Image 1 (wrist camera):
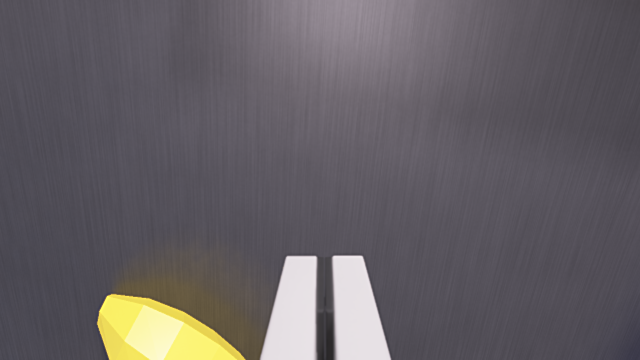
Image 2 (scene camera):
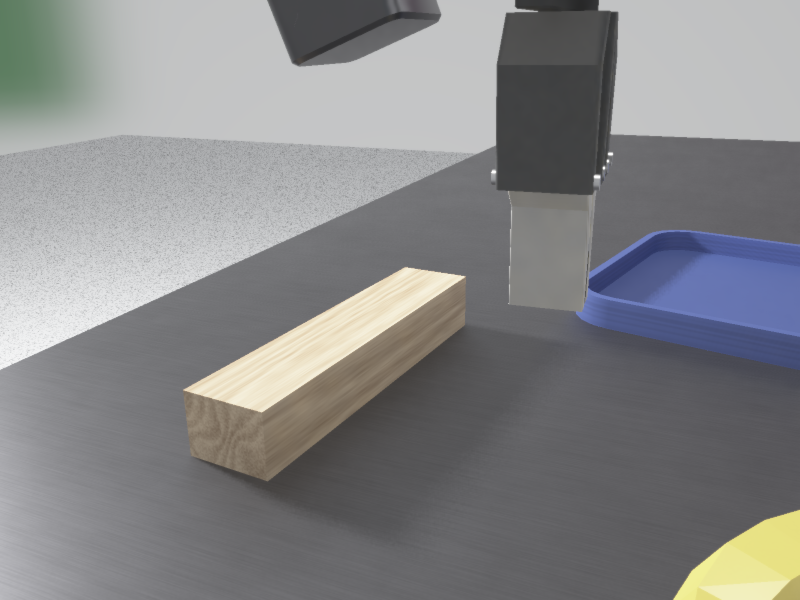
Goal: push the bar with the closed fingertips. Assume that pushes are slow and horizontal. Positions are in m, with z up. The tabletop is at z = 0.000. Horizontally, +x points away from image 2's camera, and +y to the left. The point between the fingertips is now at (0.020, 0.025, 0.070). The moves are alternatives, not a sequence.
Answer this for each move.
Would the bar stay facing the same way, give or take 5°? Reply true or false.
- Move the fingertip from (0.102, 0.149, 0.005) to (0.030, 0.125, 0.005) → false
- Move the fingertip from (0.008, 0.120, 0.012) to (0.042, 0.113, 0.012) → true
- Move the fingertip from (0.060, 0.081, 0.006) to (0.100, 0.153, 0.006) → false
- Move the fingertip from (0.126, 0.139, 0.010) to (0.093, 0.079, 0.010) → false
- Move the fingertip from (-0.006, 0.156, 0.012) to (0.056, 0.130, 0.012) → true
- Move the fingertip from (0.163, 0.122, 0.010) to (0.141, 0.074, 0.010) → false
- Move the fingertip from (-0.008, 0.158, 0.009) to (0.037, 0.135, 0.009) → true
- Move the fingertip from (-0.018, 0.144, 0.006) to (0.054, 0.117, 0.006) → true
